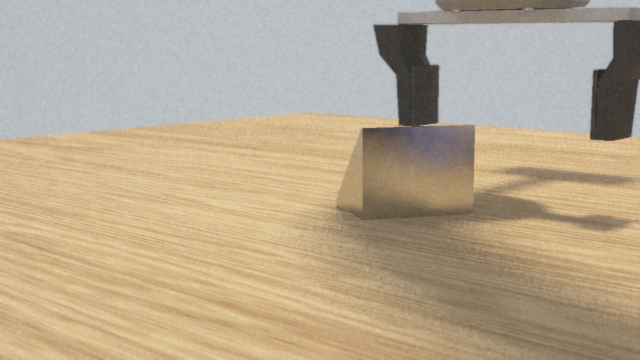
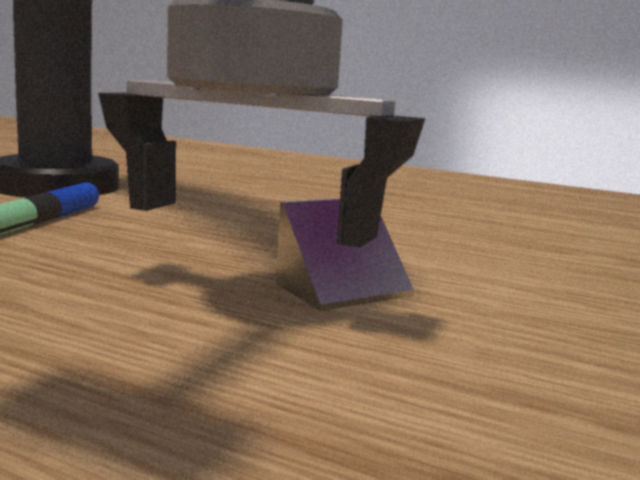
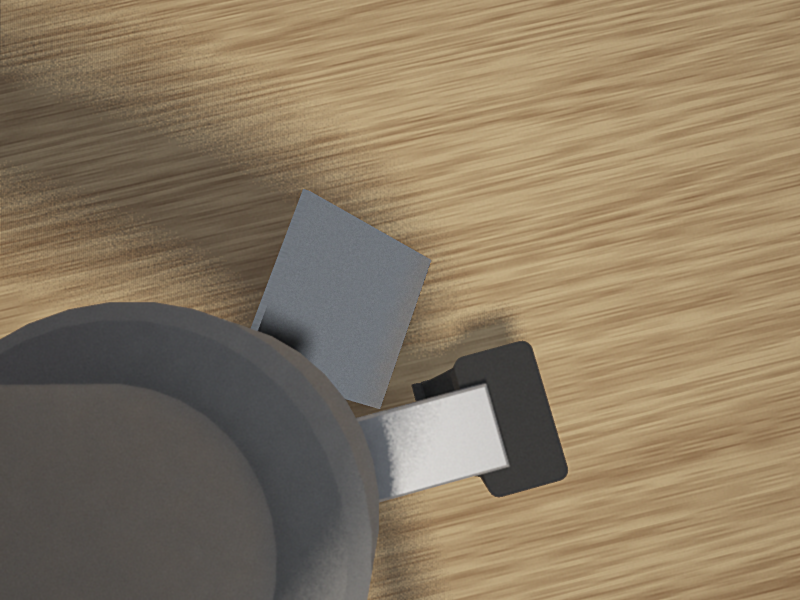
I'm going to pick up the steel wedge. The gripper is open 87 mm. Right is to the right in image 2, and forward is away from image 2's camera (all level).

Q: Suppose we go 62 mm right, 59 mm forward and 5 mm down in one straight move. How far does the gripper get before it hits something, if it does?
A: All the way
